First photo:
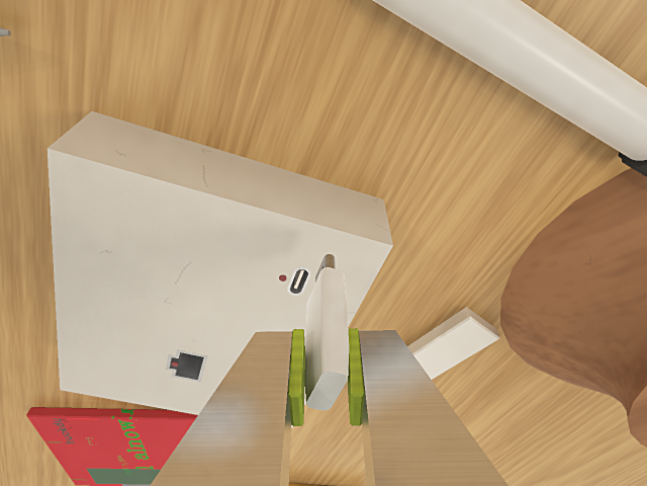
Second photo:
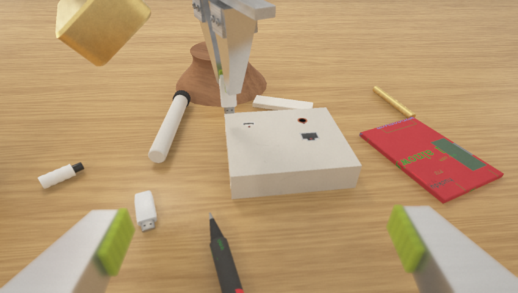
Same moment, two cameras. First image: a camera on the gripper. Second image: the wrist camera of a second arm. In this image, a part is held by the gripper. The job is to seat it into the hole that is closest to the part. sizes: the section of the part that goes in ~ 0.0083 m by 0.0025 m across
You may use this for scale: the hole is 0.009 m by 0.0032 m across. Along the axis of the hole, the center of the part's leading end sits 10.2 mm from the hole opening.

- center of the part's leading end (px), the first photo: (324, 267)
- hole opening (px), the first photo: (298, 281)
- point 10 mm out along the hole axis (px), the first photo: (297, 309)
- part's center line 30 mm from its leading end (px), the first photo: (326, 379)
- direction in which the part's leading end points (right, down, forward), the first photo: [0.00, -0.59, 0.81]
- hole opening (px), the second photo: (248, 123)
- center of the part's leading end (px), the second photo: (229, 113)
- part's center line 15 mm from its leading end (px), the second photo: (228, 96)
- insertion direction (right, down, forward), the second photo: [-0.02, 0.79, 0.61]
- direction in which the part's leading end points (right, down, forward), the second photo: [0.01, 0.79, 0.62]
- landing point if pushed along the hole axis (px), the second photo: (230, 123)
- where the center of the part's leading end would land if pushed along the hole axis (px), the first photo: (325, 240)
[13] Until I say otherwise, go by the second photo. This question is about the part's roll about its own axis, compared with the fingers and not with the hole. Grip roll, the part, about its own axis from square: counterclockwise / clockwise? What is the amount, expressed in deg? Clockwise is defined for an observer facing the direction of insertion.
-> clockwise, 19°
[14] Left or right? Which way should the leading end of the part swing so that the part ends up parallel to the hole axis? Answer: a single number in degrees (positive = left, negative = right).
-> 1
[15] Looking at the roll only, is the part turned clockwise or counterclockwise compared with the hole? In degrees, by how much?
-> 0°
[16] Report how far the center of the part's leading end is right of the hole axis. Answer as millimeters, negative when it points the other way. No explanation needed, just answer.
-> -15.3
